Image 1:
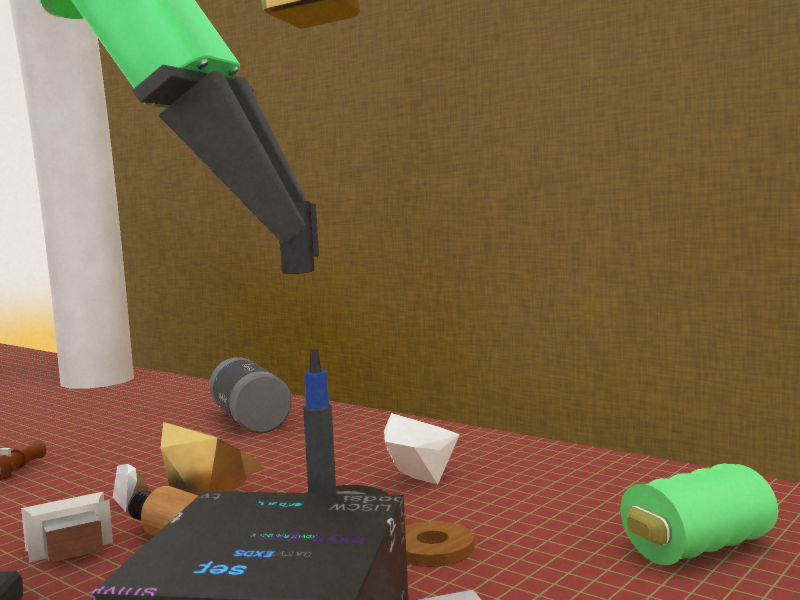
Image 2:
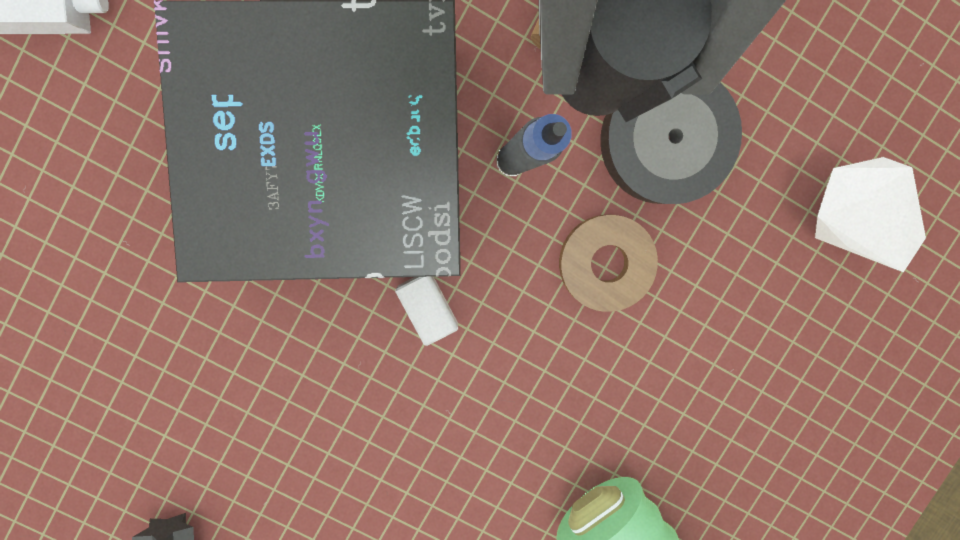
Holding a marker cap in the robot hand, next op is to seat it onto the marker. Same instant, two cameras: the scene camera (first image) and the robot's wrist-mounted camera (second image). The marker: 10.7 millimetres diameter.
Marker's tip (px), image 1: (314, 349)
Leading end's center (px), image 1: (298, 271)
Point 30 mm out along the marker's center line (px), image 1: (310, 281)
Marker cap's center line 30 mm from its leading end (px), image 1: (293, 202)
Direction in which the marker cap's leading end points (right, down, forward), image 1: [0.05, 0.98, 0.17]
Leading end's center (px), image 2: (597, 72)
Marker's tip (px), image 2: (559, 129)
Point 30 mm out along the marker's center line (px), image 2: (591, 108)
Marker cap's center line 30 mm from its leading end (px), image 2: (649, 17)
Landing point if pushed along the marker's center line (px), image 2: (559, 105)
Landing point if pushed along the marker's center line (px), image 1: (302, 349)
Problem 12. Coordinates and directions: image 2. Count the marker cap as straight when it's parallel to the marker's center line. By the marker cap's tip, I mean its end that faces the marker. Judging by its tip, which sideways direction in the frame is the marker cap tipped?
Right
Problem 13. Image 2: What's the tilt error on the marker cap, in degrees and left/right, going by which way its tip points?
3° right
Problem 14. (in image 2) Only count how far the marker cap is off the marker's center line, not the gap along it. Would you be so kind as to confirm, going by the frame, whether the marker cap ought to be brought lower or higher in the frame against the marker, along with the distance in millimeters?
Lower, 5 mm
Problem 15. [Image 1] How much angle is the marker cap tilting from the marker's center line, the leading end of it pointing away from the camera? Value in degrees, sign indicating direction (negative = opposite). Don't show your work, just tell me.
3
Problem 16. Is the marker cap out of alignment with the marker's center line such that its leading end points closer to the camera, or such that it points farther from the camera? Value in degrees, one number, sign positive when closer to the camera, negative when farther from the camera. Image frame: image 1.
-3
